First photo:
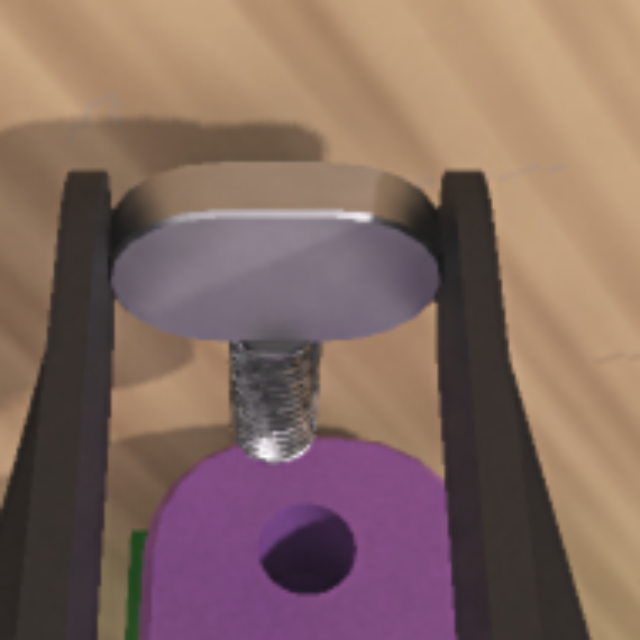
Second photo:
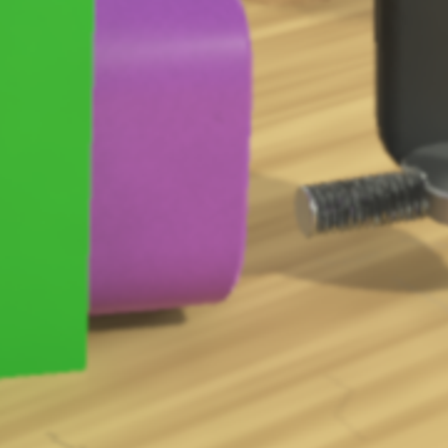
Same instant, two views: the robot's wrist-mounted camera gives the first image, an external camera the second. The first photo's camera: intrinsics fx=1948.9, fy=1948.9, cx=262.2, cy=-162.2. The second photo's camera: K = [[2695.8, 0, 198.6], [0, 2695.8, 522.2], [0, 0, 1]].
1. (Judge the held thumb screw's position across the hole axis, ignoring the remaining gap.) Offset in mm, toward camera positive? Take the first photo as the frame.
-2 mm
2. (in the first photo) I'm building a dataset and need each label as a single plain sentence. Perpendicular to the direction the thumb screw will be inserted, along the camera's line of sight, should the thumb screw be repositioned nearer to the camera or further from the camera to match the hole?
It should be repositioned nearer to the camera.
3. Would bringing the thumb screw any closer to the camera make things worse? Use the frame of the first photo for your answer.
No
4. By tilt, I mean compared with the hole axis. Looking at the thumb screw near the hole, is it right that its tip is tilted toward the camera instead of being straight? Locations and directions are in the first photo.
No
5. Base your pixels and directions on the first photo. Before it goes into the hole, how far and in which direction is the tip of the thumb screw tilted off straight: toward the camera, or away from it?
5° away from the camera
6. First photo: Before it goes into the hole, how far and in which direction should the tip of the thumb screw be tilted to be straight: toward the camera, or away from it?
5° toward the camera
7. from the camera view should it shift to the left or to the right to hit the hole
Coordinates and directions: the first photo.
to the right
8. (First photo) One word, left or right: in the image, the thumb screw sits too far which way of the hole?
left
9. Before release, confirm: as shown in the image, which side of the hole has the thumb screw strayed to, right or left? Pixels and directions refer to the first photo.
Left
